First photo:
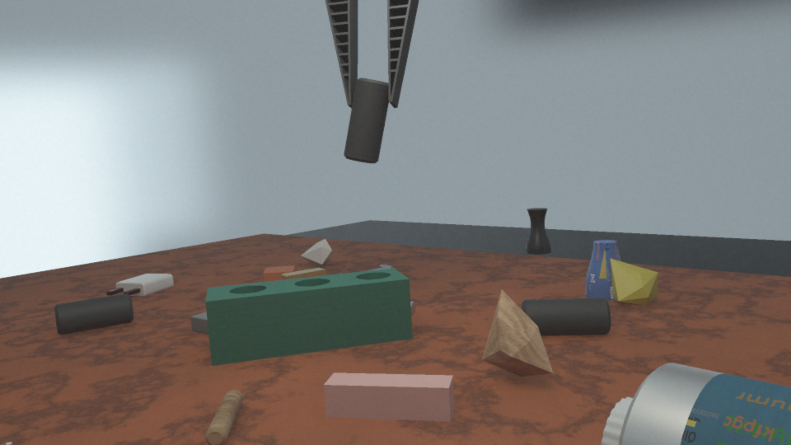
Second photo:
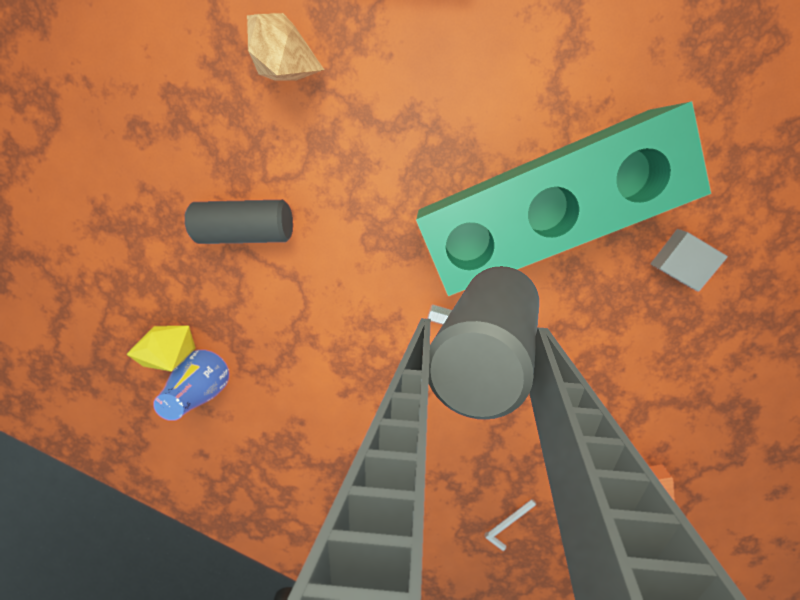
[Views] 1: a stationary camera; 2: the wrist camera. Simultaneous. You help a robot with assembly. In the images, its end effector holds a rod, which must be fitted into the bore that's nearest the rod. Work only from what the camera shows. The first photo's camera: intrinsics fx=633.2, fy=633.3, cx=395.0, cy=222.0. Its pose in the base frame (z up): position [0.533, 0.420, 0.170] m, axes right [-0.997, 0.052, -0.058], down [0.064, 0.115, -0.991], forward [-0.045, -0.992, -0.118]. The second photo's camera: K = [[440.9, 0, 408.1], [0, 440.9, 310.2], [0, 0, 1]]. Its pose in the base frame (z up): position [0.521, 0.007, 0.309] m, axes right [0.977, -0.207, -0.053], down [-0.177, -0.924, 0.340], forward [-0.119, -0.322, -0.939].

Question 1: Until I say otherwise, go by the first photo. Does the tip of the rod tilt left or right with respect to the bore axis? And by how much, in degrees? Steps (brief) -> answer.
Tip at (360, 160)
50 mm back along its center line: (372, 92)
If it were straight, that would be at (356, 91)
The difference has a component of 16.4 px right
At about 1.39 px/mm, that's 16.4 / 1.39 = 11.8 mm
Its tail end leans asin(11.8 / 50) = 14° that way, so its tip points left
Final answer: left, 14°
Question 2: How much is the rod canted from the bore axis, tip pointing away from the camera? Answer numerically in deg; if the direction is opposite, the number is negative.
3
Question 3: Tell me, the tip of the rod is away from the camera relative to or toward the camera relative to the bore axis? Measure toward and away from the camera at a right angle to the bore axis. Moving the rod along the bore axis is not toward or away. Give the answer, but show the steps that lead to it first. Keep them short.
The first photo: tip at (360, 160), bore at (373, 275)
The second photo: tip at (501, 300), bore at (469, 246)
Let g be the gap along the axis, d the offset away from the first photo's camera, and s the offset to the right in the first photo
s ≈ -4.1 mm
In the first photo it looks 84.4 mm out along the axis: 0.98 g + 0.2 d = 84.4
In the second photo it looks 21.6 mm out along the axis: 0.22 g + 0.96 d - 0.19 s = 21.6
Solving: g = 85.7 mm, d = 2.0 mm
Final answer: away
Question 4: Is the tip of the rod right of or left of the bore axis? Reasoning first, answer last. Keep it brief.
Tip at (360, 160), bore at (373, 275)
Gap along the axis ≈ 85.6 mm
Pushed straight in, it lands at (367, 275)
Its miss has a component of 5.5 px left
Scale that way ≈ 1.34 px/mm
Offset = 5.5 / 1.34 = 4.1 mm
Final answer: left
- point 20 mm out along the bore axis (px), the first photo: (371, 249)
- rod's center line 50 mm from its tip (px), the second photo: (480, 360)
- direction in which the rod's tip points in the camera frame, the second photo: [0.29, -0.32, 0.90]
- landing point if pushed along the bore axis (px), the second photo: (478, 249)
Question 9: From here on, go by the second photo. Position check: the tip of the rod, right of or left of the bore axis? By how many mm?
right, 4.5 mm
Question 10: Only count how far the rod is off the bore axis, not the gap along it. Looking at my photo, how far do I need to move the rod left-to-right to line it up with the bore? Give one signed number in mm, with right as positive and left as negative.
-4.5 mm
